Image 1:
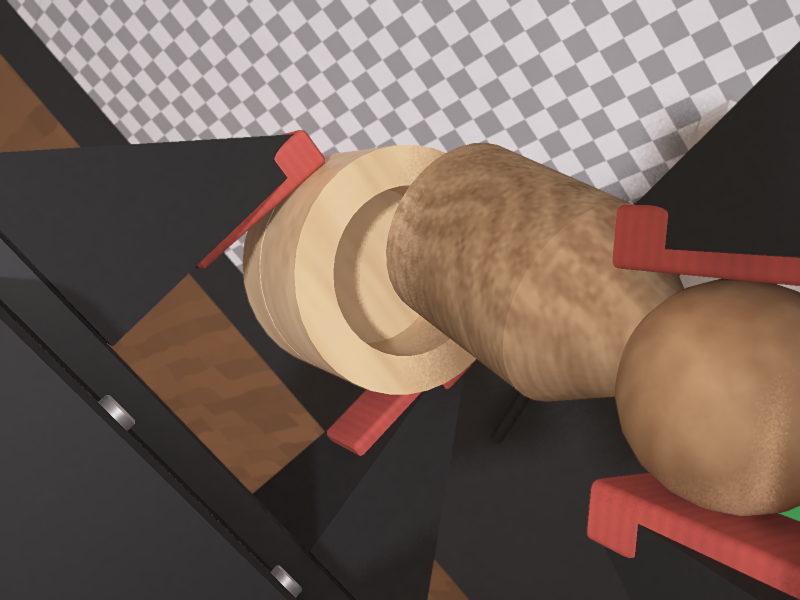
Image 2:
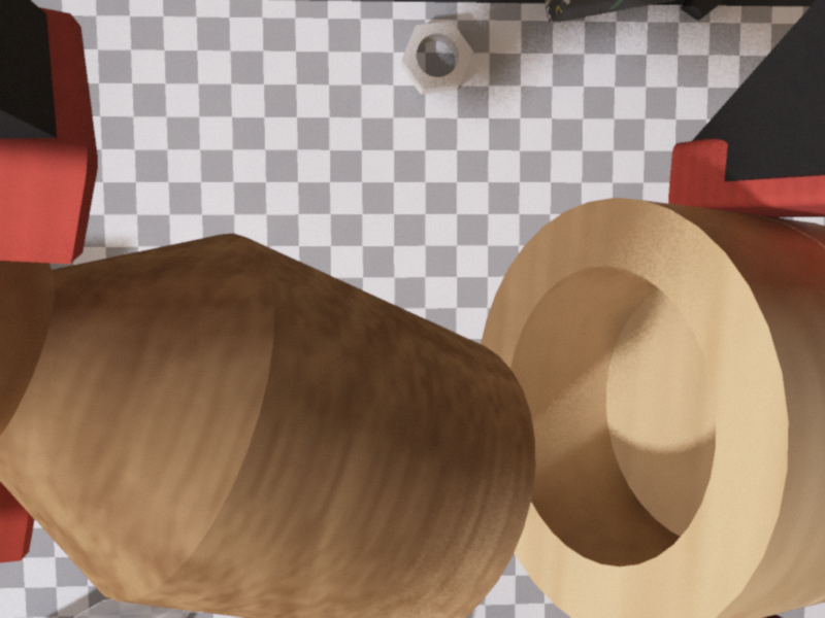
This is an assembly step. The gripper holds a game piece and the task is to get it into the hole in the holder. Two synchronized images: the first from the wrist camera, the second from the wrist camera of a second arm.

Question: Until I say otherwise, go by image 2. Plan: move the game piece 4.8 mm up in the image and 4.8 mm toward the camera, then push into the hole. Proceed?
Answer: Not yet. Tilt the game piece's tail end 16° down in the image and 13° away from the camera, pivoting on its leading end. Then make that move, and slide it straight in.
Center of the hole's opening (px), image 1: (411, 271)
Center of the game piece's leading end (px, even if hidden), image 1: (461, 231)
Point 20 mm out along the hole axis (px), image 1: (486, 282)
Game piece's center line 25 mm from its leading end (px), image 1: (594, 310)
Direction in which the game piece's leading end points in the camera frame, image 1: [-0.55, -0.42, 0.72]
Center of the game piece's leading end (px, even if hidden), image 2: (423, 480)
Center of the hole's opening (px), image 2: (595, 413)
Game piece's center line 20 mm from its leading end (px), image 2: (217, 419)
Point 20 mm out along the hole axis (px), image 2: (400, 422)
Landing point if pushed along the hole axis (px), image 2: (566, 468)
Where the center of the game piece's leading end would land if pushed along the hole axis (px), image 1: (405, 228)

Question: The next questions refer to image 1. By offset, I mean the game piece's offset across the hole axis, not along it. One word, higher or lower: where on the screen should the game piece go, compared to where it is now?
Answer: lower
